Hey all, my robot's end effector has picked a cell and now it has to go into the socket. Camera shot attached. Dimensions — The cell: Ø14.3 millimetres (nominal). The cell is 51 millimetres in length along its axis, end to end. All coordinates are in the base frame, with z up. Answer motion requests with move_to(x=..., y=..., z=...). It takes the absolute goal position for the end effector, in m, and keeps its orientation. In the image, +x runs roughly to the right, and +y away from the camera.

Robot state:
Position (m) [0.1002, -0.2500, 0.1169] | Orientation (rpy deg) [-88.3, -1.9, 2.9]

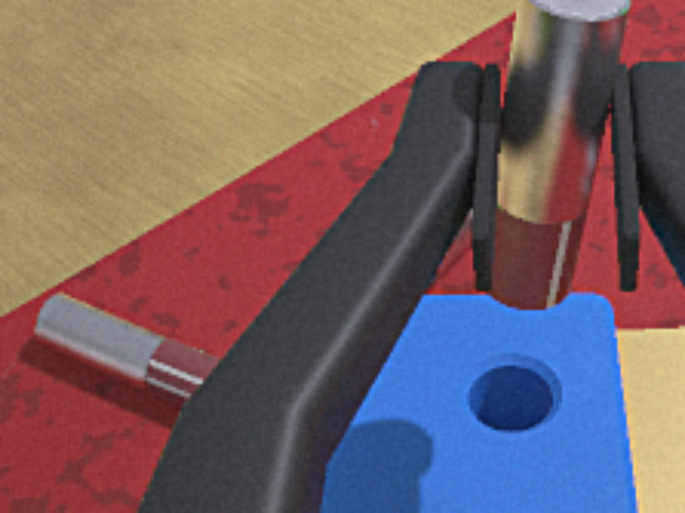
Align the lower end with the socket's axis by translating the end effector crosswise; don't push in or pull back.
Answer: move_to(x=0.0979, y=-0.2459, z=0.1169)

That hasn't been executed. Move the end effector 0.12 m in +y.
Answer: move_to(x=0.1002, y=-0.1300, z=0.1169)
